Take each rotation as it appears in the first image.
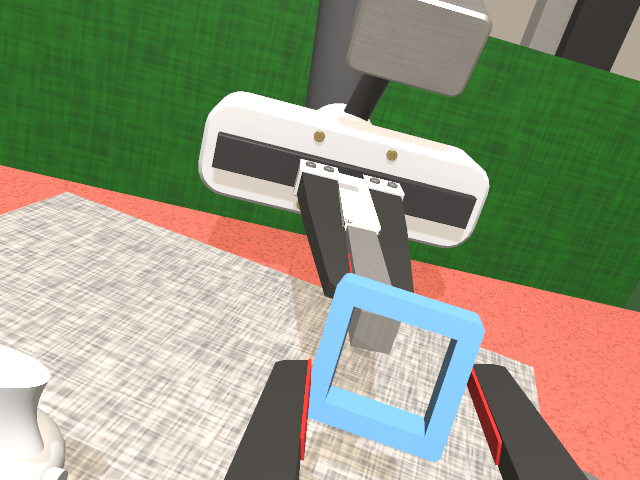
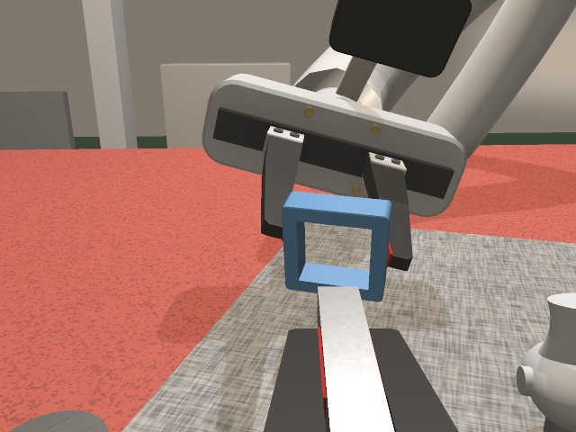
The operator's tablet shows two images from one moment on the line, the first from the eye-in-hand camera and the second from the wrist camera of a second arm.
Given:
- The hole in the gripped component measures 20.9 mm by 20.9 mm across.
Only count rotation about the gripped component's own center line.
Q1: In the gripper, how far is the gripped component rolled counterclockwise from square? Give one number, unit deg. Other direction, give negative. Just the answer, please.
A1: -15
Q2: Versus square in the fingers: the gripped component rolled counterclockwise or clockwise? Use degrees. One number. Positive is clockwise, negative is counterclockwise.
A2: 15
